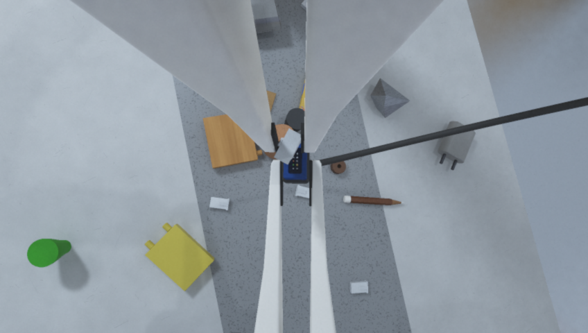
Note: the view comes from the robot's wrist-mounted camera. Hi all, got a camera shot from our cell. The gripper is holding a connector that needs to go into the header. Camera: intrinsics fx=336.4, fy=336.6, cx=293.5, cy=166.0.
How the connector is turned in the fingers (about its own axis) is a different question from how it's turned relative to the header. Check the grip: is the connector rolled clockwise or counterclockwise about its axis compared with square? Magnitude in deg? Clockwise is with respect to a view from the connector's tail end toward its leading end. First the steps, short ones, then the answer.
Across its leading end, its midline runs from [286, 142] to [297, 148]
Square in the fingers, that would run from [285, 145] to [298, 145]
So it's rolled about 27° clockwise
Answer: clockwise, 27°
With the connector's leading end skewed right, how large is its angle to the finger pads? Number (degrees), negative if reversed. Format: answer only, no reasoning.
2
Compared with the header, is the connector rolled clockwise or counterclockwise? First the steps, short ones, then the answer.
Across its leading end, its midline runs from [286, 142] to [297, 148]
Matched to the header, that would run from [285, 145] to [298, 145]
So it's rolled about 27° clockwise
Answer: clockwise
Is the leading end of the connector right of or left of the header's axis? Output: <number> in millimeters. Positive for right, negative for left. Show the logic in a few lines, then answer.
Leading end at [291, 145], header at [295, 160]
Gap along the axis ≈ 7.2 mm
Pushed straight in, it lands at [292, 147]
Its miss has a component of 2.7 px left
Scale that way ≈ 1.88 px/mm
Offset = 2.7 / 1.88 = 1.4 mm
Answer: -1.4
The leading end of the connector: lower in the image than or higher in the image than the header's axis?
higher
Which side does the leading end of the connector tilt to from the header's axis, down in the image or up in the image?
up
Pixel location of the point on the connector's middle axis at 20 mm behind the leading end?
[288, 146]
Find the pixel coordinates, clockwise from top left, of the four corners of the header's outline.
[288, 147], [302, 147], [301, 173], [288, 173]
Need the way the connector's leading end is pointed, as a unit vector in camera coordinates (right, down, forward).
[0.06, -0.09, 0.99]
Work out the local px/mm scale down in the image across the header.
1.9
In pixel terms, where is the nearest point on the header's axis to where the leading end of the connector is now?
[294, 158]
